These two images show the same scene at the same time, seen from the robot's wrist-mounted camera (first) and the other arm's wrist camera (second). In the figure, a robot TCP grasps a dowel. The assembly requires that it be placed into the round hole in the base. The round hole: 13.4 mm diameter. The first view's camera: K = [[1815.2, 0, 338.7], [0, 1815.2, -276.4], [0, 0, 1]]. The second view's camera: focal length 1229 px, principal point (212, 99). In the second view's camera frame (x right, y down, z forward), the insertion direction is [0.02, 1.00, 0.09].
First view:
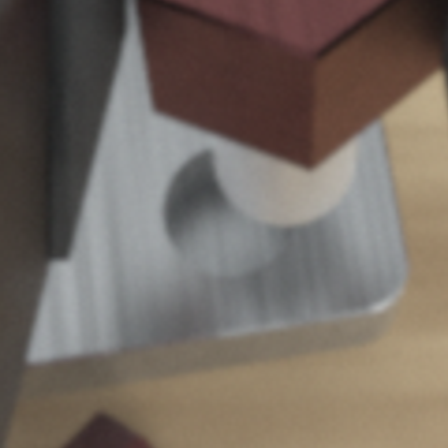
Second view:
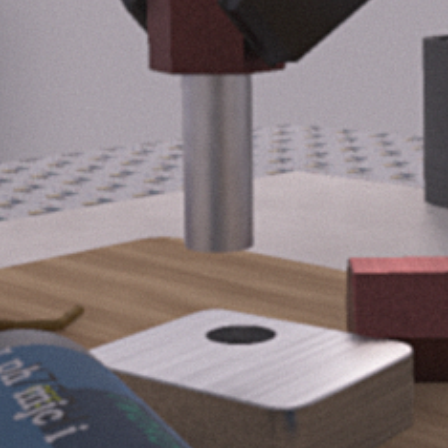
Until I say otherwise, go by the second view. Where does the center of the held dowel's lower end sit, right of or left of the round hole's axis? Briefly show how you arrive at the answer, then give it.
Tip at (219, 244), round hole at (241, 334)
Gap along the axis ≈ 16.3 mm
Pushed straight in, it lands at (221, 329)
Its miss has a component of 19.5 px left
Scale that way ≈ 5.32 px/mm
Offset = 19.5 / 5.32 = 3.7 mm
=> Left
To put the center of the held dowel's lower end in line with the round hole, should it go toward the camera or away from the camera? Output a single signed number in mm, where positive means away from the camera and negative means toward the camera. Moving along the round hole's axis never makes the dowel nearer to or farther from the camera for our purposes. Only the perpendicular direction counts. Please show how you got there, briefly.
The second view: tip at (219, 244), round hole at (241, 334)
The first view: tip at (285, 155), round hole at (229, 209)
Let g be the gap along the axis, d the offset away from the second view's camera, and s the offset to the right in the second view
s ≈ -3.7 mm
In the second view it looks 16.8 mm out along the axis: 0.96 g + 0.28 d = 16.8
In the first view it looks 4.6 mm out along the axis: 0.3 g - 0.69 d - 0.66 s = 4.6
Solving: g = 16.3 mm, d = 4.0 mm
=> -4.0
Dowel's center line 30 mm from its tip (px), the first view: (285, 30)
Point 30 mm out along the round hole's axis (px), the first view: (225, 103)
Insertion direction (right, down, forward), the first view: [-0.04, 0.53, 0.85]
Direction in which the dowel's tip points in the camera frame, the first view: [-0.03, 0.53, 0.85]
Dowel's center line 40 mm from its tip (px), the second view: (216, 33)
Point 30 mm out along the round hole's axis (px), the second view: (237, 176)
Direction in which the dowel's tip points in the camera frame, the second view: [0.02, 0.99, 0.11]
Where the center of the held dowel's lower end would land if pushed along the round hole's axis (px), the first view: (282, 209)
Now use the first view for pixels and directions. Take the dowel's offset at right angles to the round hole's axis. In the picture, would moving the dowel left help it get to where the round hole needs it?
Yes
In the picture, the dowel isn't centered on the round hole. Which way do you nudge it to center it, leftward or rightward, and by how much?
Leftward, 5.4 mm
